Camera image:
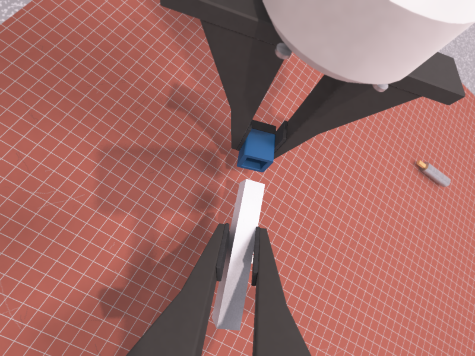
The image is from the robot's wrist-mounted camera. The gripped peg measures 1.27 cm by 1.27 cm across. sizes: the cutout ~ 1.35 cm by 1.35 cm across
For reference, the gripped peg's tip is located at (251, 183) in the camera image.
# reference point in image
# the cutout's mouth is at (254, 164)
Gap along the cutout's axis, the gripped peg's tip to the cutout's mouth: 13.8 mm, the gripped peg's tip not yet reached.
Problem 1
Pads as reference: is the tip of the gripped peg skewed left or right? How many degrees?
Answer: Right, 5°
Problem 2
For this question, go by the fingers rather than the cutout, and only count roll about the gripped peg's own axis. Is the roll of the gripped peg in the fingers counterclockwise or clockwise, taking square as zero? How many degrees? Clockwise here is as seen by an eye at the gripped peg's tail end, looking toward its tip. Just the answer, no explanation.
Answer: Clockwise, 22°
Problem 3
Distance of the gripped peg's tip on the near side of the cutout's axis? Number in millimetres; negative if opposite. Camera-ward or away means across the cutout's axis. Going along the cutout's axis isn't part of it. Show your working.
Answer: Tip at (251, 183), cutout at (254, 164)
Gap along the axis ≈ 13.8 mm
Pushed straight in, it lands at (254, 164)
Its miss has a component of 0.1 px to the far side
Scale that way ≈ 0.65 px/mm
Offset = 0.1 / 0.65 = 0.2 mm
=> -0.2
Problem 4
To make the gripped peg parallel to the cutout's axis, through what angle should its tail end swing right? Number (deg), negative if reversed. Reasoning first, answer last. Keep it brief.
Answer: Tip at (251, 183)
50 mm back along its center line: (236, 265)
If it were straight, that would be at (241, 266)
The difference has a component of 5.7 px left
At about 1.76 px/mm, that's 5.7 / 1.76 = 3.2 mm
Its tail end leans asin(3.2 / 50) = 4° that way, so its tip points right
=> 4
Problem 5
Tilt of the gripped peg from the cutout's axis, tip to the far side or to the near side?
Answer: Near side
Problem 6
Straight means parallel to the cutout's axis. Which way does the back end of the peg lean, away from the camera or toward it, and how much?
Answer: Away from the camera, 6 degrees.
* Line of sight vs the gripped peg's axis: 75°
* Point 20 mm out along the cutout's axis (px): (250, 192)
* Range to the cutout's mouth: 14.0 cm
